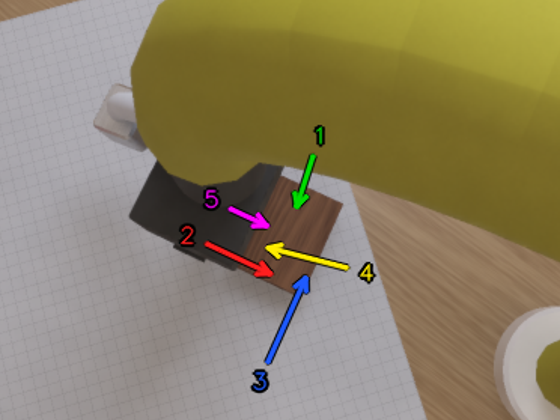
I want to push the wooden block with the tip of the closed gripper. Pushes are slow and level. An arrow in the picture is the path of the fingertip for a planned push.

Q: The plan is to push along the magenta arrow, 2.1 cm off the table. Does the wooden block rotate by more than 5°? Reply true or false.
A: false
